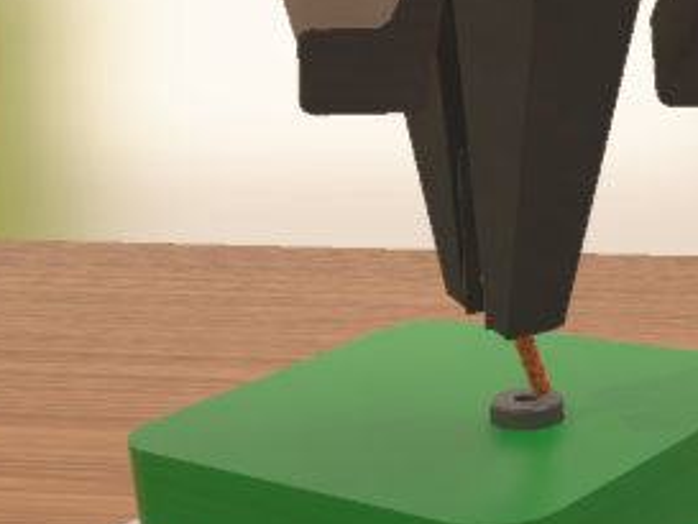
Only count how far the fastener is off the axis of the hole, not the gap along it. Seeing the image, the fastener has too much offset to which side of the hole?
The right
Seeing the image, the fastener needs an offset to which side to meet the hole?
The left
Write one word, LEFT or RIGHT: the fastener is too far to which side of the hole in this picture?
RIGHT
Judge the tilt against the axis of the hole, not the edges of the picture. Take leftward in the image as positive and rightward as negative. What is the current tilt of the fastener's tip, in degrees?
-14°
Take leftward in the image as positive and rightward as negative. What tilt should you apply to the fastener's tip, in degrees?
14°
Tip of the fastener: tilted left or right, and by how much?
Right by 14°
